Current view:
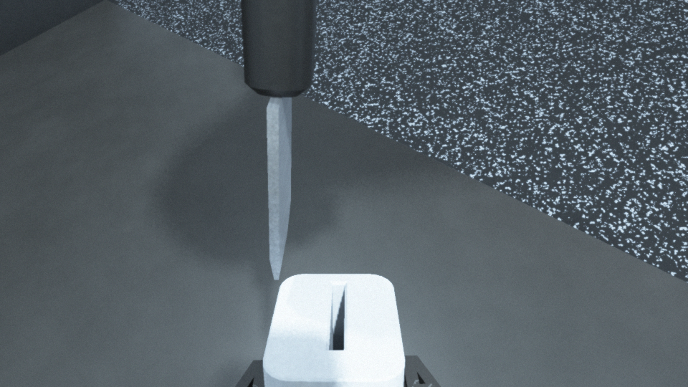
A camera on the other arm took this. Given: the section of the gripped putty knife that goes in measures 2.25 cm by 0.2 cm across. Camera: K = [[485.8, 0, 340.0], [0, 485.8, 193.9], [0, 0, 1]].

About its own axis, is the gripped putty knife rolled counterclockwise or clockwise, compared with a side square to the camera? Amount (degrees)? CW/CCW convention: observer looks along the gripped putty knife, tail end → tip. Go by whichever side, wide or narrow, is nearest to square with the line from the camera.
Clockwise, 7°
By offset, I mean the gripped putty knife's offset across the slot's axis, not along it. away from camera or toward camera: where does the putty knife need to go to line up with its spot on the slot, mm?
toward camera, 13.4 mm
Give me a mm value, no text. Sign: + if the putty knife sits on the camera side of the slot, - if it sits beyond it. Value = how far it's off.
-13.4
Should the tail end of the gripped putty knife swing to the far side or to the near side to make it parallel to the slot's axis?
Far side
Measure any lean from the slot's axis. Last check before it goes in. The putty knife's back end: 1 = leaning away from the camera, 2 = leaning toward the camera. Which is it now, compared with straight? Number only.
2
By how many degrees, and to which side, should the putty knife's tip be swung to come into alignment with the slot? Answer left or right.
3 degrees, right
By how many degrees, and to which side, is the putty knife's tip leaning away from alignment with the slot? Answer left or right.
3 degrees, left
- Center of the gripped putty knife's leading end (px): (281, 254)
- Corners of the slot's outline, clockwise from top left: (332, 282), (344, 282), (344, 348), (328, 348)
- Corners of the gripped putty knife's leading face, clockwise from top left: (283, 232), (287, 232), (278, 280), (274, 279)
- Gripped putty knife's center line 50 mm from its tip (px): (280, 42)
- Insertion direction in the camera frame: [0.01, 0.92, 0.38]
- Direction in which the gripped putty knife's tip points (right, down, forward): [-0.06, 0.84, 0.54]
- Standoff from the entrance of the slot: 7.4 mm
